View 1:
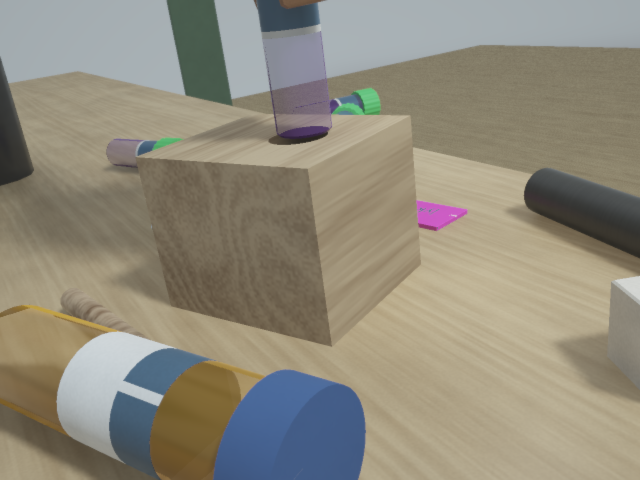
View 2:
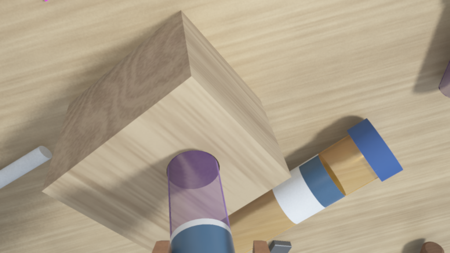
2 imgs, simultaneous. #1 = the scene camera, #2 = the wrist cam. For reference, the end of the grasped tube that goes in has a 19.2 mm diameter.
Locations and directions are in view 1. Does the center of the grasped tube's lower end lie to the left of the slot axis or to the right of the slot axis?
Right

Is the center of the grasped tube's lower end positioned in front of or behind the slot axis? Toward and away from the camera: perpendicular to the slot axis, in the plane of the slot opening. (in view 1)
Behind

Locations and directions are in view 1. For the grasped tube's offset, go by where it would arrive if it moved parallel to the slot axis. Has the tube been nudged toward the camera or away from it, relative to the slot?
Away from it

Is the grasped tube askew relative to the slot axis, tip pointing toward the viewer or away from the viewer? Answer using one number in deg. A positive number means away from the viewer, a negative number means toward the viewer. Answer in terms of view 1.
0.0
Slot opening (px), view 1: (298, 136)
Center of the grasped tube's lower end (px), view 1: (304, 132)
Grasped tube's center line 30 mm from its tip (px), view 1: (292, 41)
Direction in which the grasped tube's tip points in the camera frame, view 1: [0.12, 0.92, 0.38]
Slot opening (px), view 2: (193, 170)
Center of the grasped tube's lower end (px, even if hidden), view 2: (192, 167)
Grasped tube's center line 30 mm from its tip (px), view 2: (200, 232)
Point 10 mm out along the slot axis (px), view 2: (195, 189)
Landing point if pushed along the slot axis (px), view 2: (192, 165)
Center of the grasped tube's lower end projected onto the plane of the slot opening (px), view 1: (305, 135)
